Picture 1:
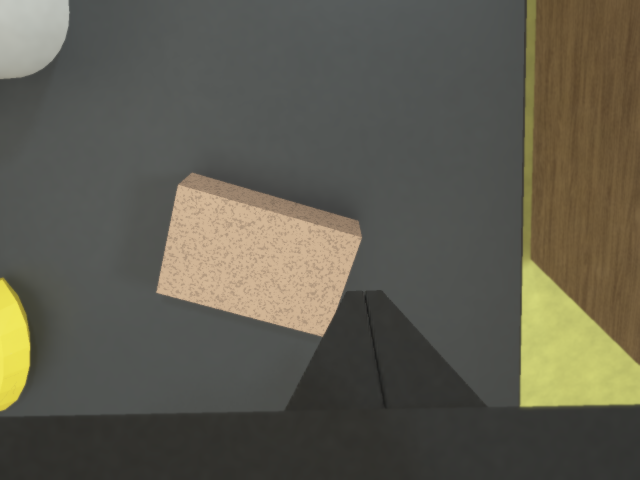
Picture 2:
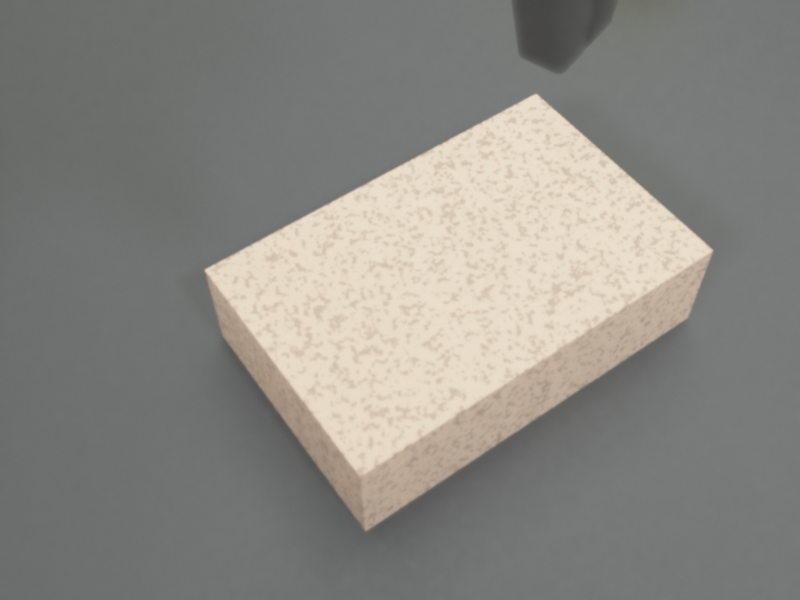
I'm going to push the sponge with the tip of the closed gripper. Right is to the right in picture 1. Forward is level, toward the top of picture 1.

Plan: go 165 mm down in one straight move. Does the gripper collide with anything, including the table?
Yes.
